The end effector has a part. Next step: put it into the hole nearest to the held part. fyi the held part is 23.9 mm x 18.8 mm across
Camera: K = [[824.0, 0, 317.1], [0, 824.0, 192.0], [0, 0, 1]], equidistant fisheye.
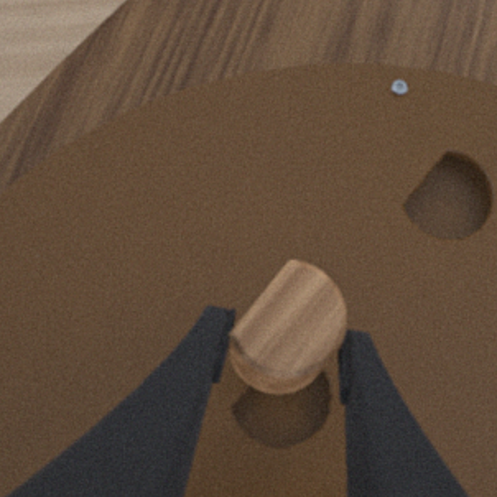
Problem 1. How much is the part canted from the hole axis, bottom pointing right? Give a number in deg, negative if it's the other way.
-2
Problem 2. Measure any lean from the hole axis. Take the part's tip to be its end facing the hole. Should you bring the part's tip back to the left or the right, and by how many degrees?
The right, 2°
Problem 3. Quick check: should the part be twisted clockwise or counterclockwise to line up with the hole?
clockwise
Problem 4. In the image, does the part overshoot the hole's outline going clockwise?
No.
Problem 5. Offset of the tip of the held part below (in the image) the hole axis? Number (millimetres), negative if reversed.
-11.1
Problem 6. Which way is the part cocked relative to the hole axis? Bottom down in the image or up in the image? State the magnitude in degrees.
0°
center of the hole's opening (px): (280, 396)
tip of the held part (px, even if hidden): (277, 345)
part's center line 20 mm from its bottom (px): (282, 332)
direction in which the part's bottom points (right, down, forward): [-0.09, 0.32, 0.94]
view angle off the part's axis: 9°
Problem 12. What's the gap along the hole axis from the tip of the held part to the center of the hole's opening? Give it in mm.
Can't tell exactly from nearly end-on: probably 13 to 36 mm. A look from the side would settle it.
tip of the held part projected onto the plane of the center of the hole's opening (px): (277, 354)
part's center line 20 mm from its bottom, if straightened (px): (278, 332)
